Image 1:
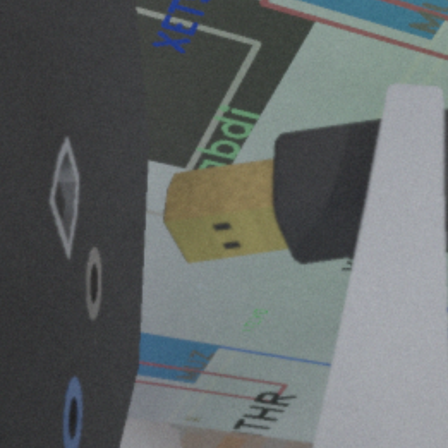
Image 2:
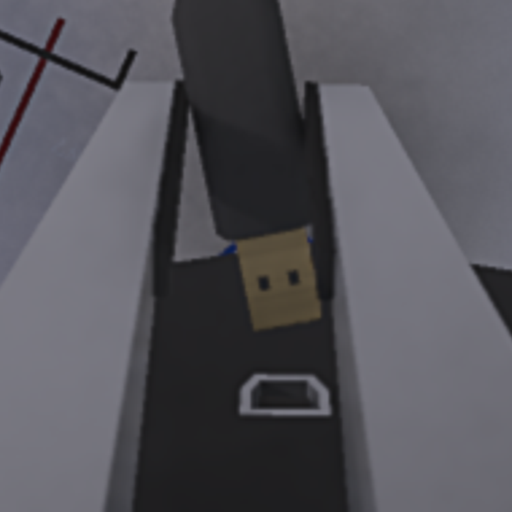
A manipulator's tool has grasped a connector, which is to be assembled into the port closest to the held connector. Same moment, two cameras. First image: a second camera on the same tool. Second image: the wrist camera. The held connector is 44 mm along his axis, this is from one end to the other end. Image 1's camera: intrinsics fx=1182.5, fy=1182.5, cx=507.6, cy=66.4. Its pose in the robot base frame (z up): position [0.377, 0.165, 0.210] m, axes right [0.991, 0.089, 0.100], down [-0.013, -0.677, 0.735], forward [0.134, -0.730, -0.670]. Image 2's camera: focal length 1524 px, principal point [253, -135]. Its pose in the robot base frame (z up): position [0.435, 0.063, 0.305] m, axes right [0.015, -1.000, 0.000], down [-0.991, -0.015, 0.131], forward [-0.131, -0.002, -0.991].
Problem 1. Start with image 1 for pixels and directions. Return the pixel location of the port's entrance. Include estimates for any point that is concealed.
[66, 193]
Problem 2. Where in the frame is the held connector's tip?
[177, 215]
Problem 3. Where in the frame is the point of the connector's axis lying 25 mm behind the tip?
[405, 182]
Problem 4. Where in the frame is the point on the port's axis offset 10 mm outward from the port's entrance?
[161, 191]
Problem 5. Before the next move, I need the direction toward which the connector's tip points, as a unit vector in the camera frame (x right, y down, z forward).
[-0.99, 0.15, 0.03]
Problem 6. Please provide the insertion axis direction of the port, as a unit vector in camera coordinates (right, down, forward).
[-0.99, 0.01, -0.13]
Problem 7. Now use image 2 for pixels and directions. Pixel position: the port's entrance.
[284, 394]
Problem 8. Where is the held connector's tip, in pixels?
[287, 312]
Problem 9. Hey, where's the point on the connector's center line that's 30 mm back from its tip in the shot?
[238, 72]
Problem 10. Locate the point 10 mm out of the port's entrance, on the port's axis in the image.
[285, 317]
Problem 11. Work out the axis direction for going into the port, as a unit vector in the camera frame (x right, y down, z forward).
[-0.01, 0.99, 0.13]
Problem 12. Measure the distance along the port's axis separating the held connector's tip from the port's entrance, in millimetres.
12 mm
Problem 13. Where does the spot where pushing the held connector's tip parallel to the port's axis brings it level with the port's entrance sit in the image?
[285, 407]
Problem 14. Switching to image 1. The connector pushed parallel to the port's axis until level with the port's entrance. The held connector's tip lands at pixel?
[61, 218]
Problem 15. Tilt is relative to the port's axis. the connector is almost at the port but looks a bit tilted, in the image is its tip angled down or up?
its tip is angled down.
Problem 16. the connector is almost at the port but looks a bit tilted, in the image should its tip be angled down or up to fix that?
its tip should be angled up.
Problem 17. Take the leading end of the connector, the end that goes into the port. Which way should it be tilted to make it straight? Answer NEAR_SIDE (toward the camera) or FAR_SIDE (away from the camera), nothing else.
NEAR_SIDE
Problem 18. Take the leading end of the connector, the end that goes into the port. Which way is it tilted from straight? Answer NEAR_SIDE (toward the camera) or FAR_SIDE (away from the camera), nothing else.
FAR_SIDE
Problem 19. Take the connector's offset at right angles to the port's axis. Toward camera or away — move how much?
2 mm away from the camera.
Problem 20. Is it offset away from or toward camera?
Toward
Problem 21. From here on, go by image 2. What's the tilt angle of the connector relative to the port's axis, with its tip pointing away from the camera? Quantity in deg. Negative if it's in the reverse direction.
1
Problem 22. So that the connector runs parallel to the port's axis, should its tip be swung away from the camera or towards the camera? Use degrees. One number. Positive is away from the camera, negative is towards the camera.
-1
